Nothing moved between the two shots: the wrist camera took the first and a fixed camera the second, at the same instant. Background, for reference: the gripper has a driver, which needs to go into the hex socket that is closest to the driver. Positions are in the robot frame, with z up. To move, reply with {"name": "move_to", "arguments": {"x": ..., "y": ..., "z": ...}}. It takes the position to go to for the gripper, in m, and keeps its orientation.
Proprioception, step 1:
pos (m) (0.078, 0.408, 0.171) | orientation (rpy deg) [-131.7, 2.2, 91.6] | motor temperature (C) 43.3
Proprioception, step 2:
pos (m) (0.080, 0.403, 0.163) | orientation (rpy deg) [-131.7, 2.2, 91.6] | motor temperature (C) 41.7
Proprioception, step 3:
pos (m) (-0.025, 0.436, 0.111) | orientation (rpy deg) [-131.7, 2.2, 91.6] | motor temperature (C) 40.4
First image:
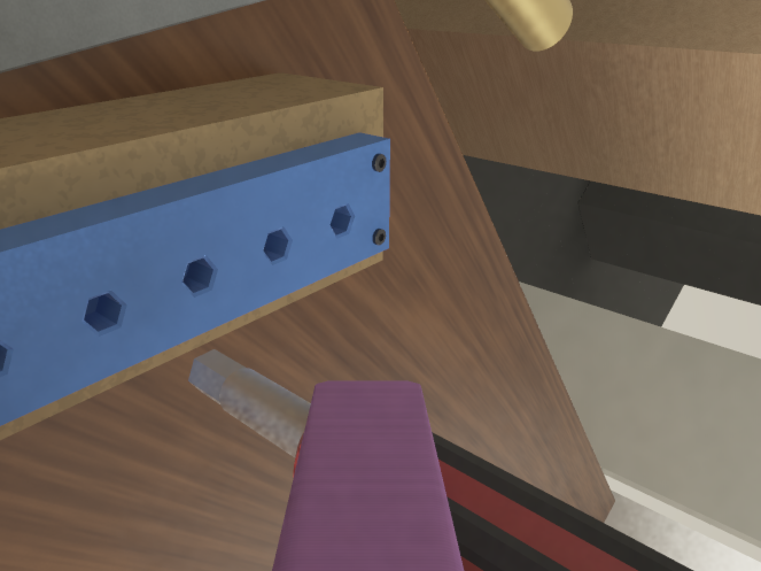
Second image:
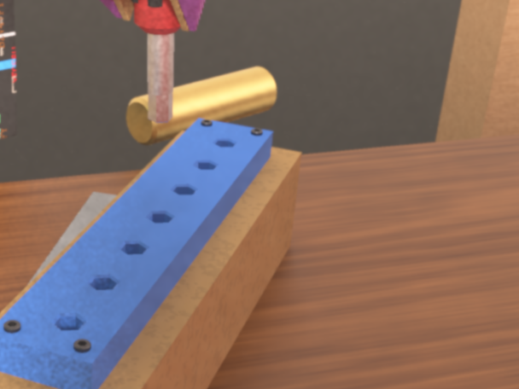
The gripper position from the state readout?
(-0.025, 0.436, 0.111)
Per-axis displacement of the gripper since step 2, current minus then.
(-0.105, 0.033, -0.052)
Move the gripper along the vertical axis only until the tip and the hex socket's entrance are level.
{"name": "move_to", "arguments": {"x": -0.025, "y": 0.436, "z": 0.075}}
